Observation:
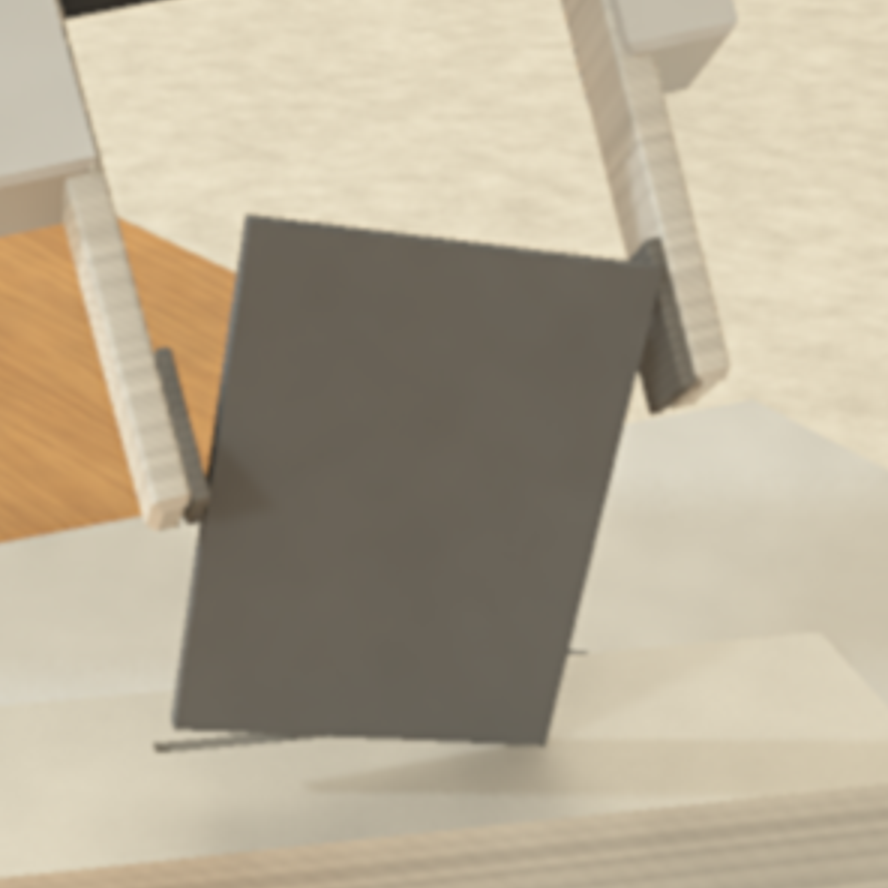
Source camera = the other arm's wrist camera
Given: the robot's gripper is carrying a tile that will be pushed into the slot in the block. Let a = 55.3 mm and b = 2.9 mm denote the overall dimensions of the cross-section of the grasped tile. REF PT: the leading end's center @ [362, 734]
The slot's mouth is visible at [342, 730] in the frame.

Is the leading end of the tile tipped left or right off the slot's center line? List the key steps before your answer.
Leading end at [362, 734]
50 mm back along its center line: [430, 392]
If it were straight, that would be at [367, 390]
The difference has a component of 62.4 px right
At about 7.69 px/mm, that's 62.4 / 7.69 = 8.1 mm
Its tail end leans asin(8.1 / 50) = 9° that way, so its leading end points left
Final answer: left
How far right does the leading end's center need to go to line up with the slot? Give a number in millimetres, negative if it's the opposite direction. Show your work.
Leading end at [362, 734], slot at [342, 730]
Gap along the axis ≈ 4.7 mm
Pushed straight in, it lands at [362, 763]
Its miss has a component of 19.5 px right
Scale that way ≈ 6.91 px/mm
Offset = 19.5 / 6.91 = 2.8 mm
Final answer: -2.8
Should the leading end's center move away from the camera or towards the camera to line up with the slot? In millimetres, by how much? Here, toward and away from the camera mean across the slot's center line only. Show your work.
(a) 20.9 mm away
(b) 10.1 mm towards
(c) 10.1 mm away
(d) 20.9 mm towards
Leading end at [362, 734], slot at [342, 730]
Gap along the axis ≈ 4.7 mm
Pushed straight in, it lands at [362, 763]
Its miss has a component of 32.9 px towards the camera
Scale that way ≈ 3.27 px/mm
Offset = 32.9 / 3.27 = 10.1 mm
Final answer: c
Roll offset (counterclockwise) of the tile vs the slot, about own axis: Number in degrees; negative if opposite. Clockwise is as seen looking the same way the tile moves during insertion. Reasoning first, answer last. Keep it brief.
Across its leading end, its midline runs from [172, 726] to [542, 742]
Matched to the slot, that would run from [170, 723] to [544, 745]
So it's rolled about 2° counterclockwise
Final answer: 2
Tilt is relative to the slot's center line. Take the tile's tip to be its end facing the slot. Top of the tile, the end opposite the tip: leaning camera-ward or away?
Away
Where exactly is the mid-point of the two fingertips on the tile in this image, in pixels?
[439, 456]
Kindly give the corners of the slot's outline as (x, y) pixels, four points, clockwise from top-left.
[152, 743], [521, 708], [527, 718], [156, 753]
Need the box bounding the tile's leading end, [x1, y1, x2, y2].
[169, 721, 545, 747]
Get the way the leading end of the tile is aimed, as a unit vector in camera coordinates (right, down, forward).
[-0.19, 0.82, 0.53]
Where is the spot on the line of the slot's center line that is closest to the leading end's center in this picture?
[343, 701]
